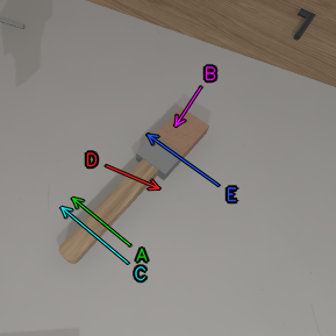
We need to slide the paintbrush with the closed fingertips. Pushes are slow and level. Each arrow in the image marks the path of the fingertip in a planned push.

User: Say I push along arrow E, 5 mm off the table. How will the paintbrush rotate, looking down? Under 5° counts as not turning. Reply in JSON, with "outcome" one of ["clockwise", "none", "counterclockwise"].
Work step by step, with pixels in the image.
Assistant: The push goes from (218, 185) to (148, 134).
In the image, it goes mostly left.
The center of mass is at (145, 172).
The push's line passes above the center of mass.
Pushing left, above the center of mass, turns it counterclockwise.
Answer: {"outcome": "counterclockwise"}
